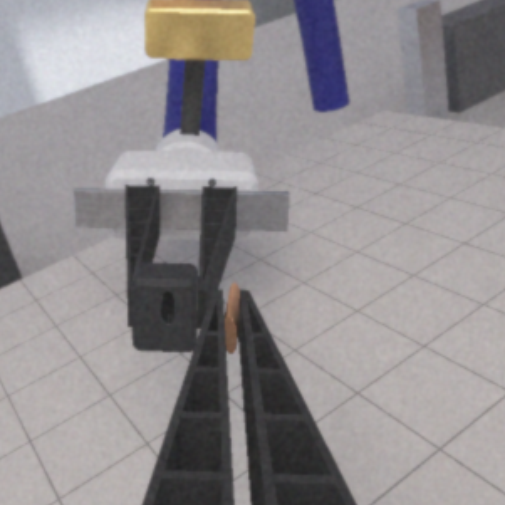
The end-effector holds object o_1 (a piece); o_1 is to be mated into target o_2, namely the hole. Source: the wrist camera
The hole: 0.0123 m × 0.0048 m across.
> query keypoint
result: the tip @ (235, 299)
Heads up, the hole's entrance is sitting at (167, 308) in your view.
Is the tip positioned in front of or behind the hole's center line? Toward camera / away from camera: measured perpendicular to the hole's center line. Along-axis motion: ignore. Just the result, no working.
in front
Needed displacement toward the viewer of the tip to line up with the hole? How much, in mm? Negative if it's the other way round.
-4.9
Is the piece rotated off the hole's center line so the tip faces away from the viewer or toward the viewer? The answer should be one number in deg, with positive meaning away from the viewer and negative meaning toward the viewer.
7
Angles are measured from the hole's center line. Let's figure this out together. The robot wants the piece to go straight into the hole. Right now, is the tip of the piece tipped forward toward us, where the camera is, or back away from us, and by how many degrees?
Back away from us, 7 degrees.
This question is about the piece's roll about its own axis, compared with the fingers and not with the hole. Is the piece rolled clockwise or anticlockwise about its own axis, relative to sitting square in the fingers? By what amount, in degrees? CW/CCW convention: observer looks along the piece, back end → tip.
6 degrees anticlockwise
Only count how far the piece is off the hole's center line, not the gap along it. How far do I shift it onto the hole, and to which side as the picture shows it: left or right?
23.0 mm to the left
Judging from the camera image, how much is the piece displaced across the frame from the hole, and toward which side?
23.0 mm toward the right
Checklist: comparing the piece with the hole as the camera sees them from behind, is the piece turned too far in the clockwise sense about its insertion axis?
No
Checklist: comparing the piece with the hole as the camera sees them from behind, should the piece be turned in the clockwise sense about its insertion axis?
Yes
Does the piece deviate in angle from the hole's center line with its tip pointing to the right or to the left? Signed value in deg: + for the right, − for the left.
5
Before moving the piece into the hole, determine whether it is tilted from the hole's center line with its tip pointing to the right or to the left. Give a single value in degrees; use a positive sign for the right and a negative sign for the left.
5
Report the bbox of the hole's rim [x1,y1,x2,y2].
[161, 292, 174, 324]
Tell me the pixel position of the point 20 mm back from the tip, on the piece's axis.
(232, 319)
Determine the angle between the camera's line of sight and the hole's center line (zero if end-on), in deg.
27
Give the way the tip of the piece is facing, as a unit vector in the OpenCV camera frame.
[0.13, -0.16, 0.98]
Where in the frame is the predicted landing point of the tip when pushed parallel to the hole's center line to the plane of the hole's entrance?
(235, 297)
